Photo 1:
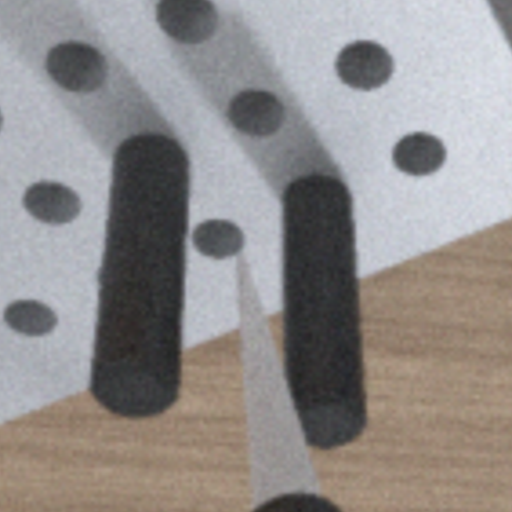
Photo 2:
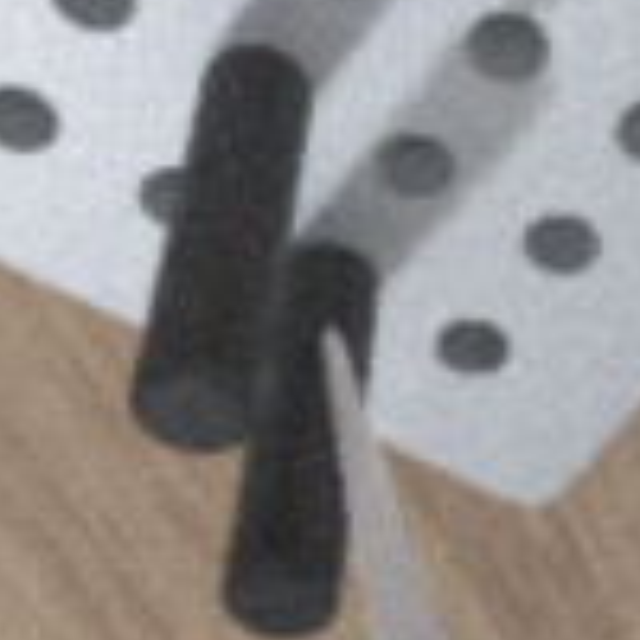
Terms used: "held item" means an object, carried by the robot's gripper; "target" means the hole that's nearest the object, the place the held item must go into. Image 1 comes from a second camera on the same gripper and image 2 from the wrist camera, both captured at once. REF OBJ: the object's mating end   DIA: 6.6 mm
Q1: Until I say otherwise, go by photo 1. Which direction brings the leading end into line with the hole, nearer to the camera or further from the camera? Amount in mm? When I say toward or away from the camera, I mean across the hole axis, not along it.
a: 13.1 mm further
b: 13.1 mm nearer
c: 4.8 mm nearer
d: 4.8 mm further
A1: c
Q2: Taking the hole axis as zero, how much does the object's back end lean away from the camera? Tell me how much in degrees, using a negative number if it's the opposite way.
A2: -14
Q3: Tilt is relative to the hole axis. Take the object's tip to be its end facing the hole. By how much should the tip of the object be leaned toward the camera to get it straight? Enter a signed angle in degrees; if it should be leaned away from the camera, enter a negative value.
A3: 14°
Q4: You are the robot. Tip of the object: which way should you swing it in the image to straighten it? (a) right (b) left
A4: a
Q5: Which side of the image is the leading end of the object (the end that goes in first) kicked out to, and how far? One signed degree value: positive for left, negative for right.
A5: 6°
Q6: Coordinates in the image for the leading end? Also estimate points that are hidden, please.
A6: (241, 259)
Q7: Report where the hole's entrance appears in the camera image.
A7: (256, 113)
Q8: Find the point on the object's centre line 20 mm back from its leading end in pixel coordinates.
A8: (259, 353)
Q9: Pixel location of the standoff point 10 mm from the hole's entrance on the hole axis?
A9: (256, 165)
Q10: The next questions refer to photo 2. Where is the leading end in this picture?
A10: (330, 336)
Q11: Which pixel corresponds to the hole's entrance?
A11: (414, 166)
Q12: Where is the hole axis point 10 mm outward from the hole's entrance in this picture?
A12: (405, 243)
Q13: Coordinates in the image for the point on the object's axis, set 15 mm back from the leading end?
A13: (362, 466)
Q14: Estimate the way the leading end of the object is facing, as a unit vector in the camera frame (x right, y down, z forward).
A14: [-0.26, -0.71, 0.66]
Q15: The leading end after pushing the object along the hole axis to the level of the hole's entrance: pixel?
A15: (355, 169)
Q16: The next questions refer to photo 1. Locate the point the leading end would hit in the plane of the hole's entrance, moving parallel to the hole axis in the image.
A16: (242, 144)
